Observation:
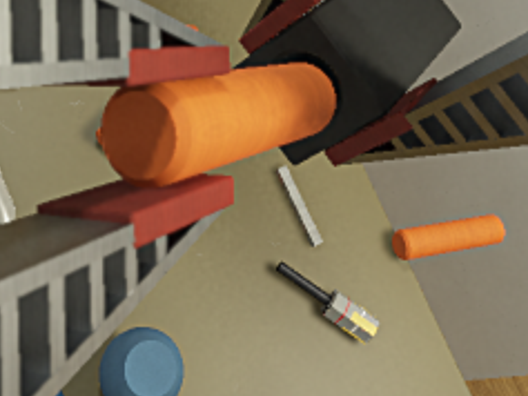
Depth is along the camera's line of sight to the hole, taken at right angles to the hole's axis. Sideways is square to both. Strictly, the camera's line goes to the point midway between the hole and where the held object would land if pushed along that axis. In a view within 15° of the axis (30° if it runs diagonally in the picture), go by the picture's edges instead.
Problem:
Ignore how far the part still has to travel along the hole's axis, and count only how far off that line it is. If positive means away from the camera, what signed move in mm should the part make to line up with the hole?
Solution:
+6 mm
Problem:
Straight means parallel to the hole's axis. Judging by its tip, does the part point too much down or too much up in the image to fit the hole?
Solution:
down
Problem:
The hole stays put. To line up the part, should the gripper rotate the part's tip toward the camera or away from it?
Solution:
Rotate the tip 18° toward the camera.
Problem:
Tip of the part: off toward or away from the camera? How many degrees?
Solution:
Away, 18°
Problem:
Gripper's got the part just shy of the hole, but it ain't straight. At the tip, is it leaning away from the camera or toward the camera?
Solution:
Away
